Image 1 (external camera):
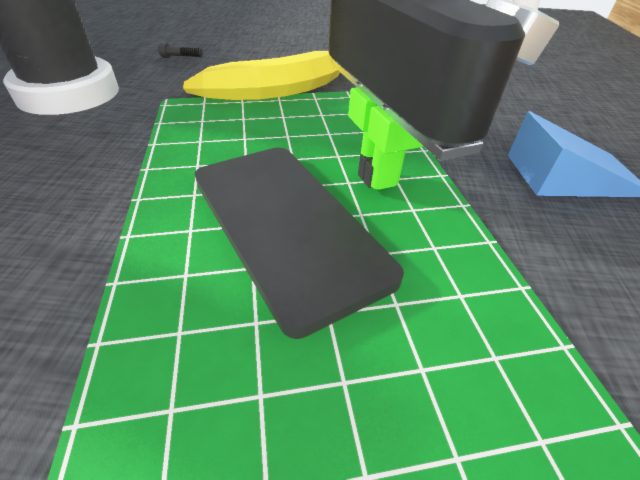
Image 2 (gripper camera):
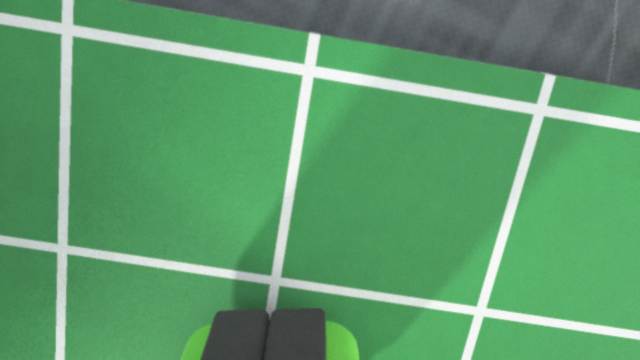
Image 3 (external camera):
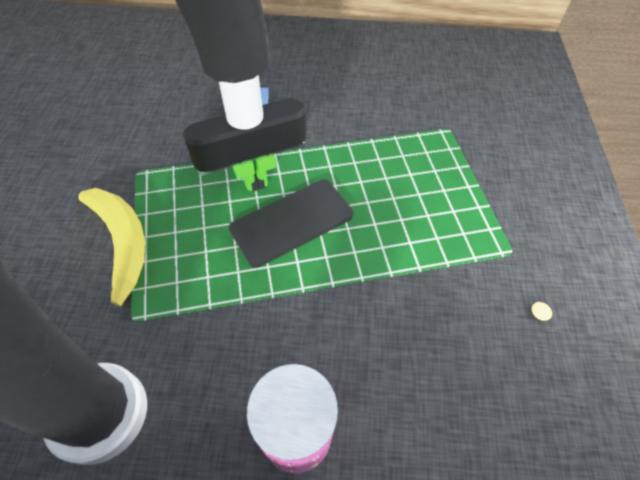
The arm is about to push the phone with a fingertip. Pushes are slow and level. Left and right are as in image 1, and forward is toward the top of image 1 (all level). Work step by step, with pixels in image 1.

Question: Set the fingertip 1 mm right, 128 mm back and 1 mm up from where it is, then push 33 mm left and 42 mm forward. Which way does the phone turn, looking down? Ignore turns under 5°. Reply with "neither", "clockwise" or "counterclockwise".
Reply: Center of mass: (285, 220)
Path: (411, 336) to (337, 266)
Looking along the push, its line passes 1 mm right of the center of mass.
That leaves almost no lever to turn it.
Answer: neither
